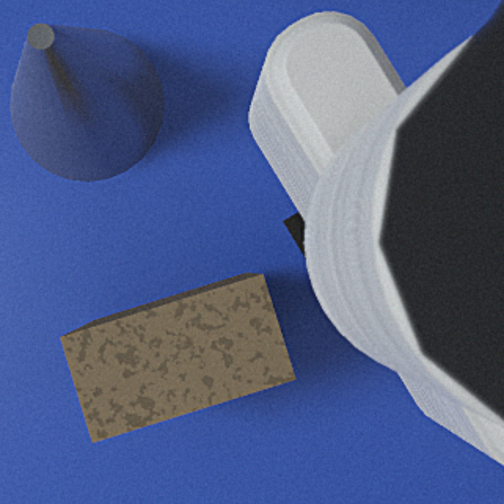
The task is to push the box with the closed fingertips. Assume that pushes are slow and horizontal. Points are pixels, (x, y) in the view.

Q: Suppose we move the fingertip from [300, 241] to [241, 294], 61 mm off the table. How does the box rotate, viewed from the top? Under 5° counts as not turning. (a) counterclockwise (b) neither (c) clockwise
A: b
